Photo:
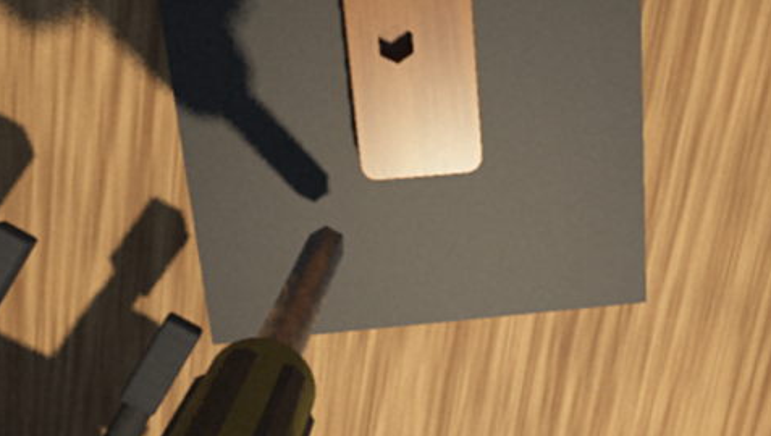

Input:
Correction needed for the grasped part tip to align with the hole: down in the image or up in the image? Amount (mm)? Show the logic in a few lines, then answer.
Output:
Tip at (327, 243), hole at (396, 44)
Gap along the axis ≈ 11.9 mm
Pushed straight in, it lands at (328, 229)
Its miss has a component of 182.8 px down in the image
Scale that way ≈ 4.21 px/mm
Offset = 182.8 / 4.21 = 43.4 mm
Answer: 43.4 mm up
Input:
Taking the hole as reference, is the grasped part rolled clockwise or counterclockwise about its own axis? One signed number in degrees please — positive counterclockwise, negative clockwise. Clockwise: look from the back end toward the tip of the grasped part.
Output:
-4
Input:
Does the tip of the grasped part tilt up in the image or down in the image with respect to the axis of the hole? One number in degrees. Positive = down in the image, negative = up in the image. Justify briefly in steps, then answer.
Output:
Tip at (327, 243)
50 mm back along its center line: (291, 320)
If it were straight, that would be at (322, 316)
The difference has a component of 3.4 px down in the image
At about 4.87 px/mm, that's 3.4 / 4.87 = 0.7 mm
Its back end leans asin(0.7 / 50) = 1° that way, so its tip points up in the image
Answer: -1
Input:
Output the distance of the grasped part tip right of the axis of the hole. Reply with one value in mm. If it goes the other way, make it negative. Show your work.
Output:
Tip at (327, 243), hole at (396, 44)
Gap along the axis ≈ 11.9 mm
Pushed straight in, it lands at (328, 229)
Its miss has a component of 76.7 px left
Scale that way ≈ 4.28 px/mm
Offset = 76.7 / 4.28 = 17.9 mm
Answer: -17.9
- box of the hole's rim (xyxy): [377, 24, 414, 63]
